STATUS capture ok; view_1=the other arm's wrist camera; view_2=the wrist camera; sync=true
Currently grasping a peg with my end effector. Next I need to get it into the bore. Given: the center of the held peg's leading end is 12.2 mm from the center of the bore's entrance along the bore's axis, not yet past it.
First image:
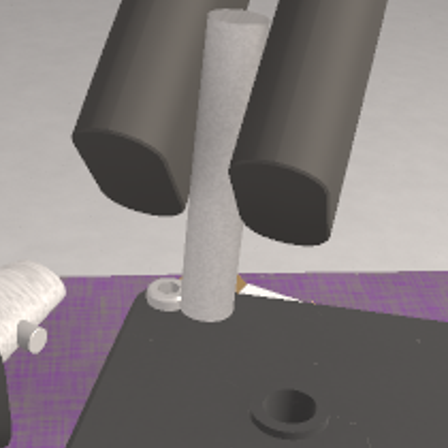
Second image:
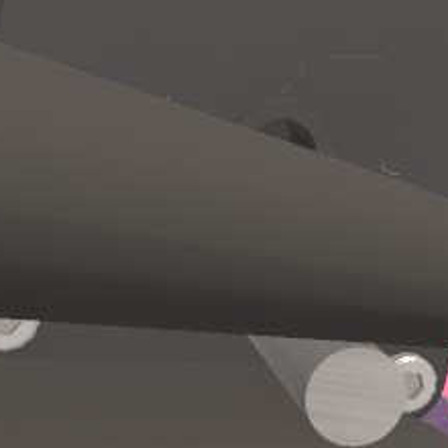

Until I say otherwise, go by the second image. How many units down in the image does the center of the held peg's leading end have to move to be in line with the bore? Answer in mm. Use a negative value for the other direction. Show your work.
Tip at (260,292), bore at (282,154)
Gap along the axis ≈ 12.2 mm
Pushed straight in, it lands at (236,264)
Its miss has a component of 106.3 px down in the image
Scale that way ≈ 9.85 px/mm
Offset = 106.3 / 9.85 = 10.8 mm
Answer: -10.8

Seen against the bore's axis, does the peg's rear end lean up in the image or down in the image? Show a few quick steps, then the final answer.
Tip at (260,292)
30 mm back along its center line: (332,370)
If it were straight, that would be at (346,390)
The difference has a component of 21.5 px up in the image
At about 13.27 px/mm, that's 21.5 / 13.27 = 1.6 mm
Its rear end leans asin(1.6 / 30) = 3° that way, so its tip points down in the image
Answer: up

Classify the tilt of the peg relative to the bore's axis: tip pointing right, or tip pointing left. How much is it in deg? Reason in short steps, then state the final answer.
Tip at (260,292)
30 mm back along its center line: (332,370)
If it were straight, that would be at (346,390)
The difference has a component of 13.2 px left
At about 13.79 px/mm, that's 13.2 / 13.79 = 1.0 mm
Its rear end leans asin(1.0 / 30) = 2° that way, so its tip points right
Answer: right, 2°

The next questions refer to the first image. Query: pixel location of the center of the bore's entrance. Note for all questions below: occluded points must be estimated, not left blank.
(290,406)

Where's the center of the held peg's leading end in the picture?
(206,307)

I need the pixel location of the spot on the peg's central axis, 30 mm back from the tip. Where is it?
(231,78)

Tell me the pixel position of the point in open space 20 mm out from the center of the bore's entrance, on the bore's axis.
(304,275)

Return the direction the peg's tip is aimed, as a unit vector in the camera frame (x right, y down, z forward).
[-0.14, 0.84, 0.52]

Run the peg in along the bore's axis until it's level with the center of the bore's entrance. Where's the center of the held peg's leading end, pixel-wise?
(203,383)

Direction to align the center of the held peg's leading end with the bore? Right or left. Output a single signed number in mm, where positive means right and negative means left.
11.6

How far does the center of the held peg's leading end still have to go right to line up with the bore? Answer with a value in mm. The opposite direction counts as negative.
11.6
